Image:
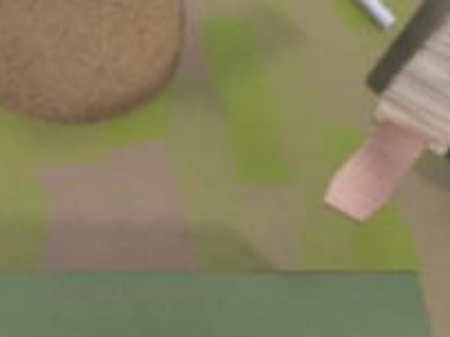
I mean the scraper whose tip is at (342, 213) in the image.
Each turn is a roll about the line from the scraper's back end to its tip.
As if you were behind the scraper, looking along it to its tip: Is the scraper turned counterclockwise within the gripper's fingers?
no
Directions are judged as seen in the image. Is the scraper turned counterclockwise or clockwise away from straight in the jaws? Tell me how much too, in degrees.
counterclockwise, 19°
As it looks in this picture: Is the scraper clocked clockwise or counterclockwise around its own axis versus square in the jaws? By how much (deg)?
counterclockwise, 19°
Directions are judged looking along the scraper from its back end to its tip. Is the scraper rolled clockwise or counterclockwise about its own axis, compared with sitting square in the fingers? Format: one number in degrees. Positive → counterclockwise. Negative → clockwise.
-19
